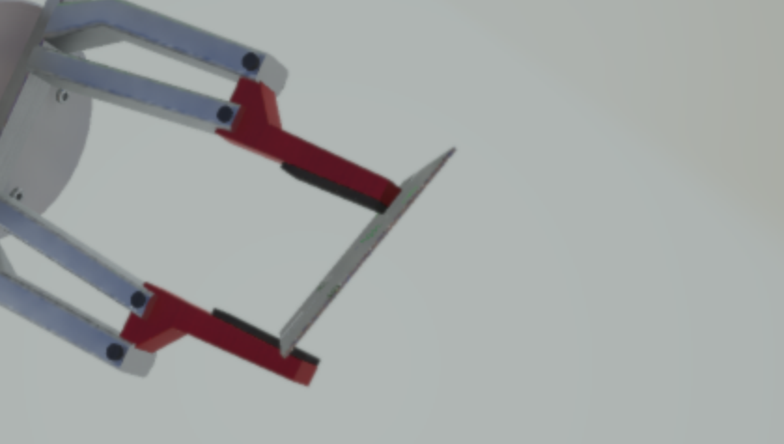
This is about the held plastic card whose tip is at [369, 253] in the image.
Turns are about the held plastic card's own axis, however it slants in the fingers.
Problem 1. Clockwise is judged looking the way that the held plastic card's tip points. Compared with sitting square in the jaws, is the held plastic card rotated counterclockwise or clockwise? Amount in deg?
Counterclockwise, 14°
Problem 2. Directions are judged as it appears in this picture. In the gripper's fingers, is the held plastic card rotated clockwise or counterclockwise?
Clockwise
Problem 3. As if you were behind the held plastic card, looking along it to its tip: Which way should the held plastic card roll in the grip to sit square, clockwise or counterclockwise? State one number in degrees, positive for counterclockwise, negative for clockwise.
-14
